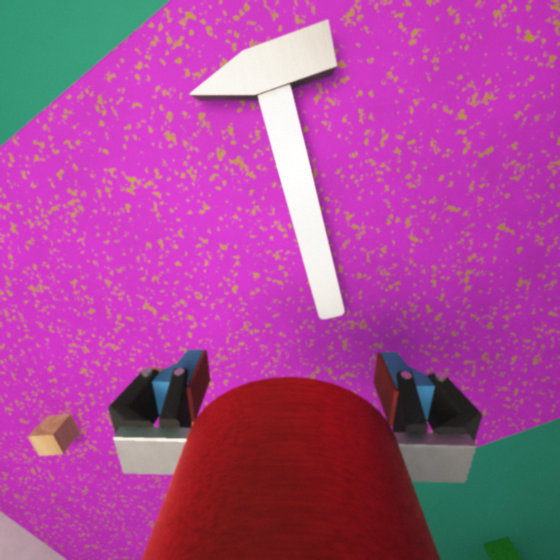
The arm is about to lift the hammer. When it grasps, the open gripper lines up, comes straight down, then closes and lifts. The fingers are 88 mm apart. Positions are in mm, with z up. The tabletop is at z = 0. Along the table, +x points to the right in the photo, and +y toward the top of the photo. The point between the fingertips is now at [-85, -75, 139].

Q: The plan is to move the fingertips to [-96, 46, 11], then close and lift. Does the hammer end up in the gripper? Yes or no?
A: Yes
